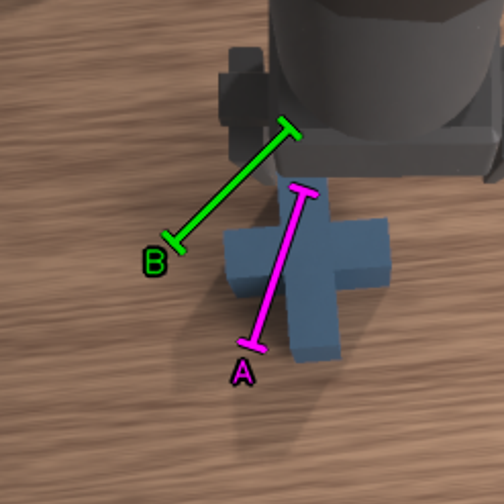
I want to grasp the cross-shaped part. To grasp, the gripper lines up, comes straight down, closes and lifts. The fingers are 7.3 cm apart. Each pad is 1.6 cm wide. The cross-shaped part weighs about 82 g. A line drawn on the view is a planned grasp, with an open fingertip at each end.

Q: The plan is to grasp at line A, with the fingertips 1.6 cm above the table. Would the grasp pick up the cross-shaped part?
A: No
